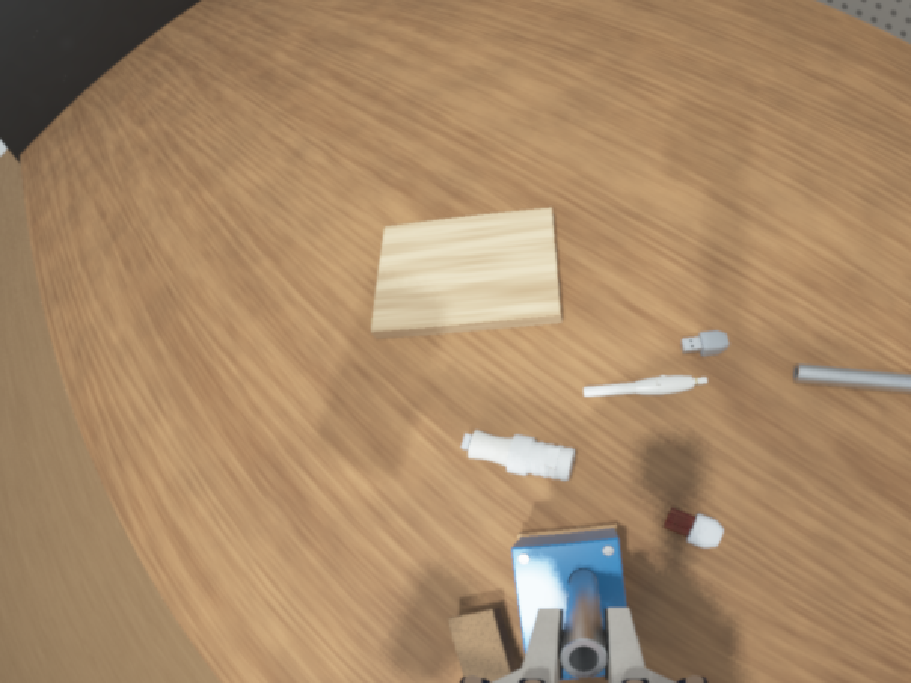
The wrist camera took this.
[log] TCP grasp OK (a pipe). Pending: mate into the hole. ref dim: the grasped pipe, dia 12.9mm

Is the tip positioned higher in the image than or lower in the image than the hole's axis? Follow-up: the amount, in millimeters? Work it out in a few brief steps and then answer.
Tip at x=583, y=582, hole at x=582, y=582
Gap along the axis ≈ 0.8 mm
Pushed straight in, it lands at x=583, y=582
Its miss has a component of 0.0 px toward the bottom of the picture
Scale that way ≈ 2.02 px/mm
Offset = 0.0 / 2.02 = 0.0 mm
Final answer: 0.0 mm
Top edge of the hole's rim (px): x=582, y=568
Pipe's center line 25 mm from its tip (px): x=583, y=595
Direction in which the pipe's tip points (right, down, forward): [0.00, 0.32, 0.95]
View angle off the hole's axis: 13°
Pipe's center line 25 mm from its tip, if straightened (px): x=583, y=595
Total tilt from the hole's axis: 0°
